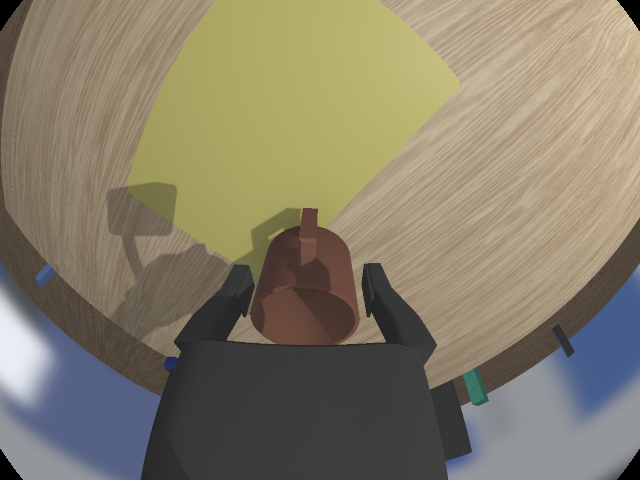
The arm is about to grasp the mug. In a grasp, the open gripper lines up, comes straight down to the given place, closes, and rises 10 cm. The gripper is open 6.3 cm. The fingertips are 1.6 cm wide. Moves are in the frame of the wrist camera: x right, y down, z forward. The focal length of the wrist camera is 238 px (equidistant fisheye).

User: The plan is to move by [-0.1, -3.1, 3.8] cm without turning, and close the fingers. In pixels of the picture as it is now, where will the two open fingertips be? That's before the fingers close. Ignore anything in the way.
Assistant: [264, 226] and [351, 224]

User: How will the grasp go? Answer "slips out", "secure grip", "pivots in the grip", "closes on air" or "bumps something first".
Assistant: secure grip
